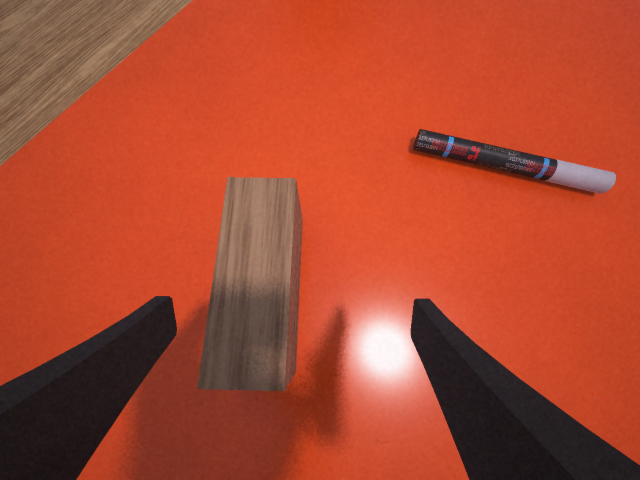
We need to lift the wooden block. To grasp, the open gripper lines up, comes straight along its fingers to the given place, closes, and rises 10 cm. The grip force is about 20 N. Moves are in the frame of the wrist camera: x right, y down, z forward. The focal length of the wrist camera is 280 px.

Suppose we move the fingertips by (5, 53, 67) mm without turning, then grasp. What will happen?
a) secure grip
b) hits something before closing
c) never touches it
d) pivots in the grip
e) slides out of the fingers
b

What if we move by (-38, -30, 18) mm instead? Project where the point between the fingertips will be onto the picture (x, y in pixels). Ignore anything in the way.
(204, 232)

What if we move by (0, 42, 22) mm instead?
(297, 398)

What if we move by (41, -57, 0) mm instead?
(408, 153)

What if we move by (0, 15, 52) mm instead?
(302, 317)
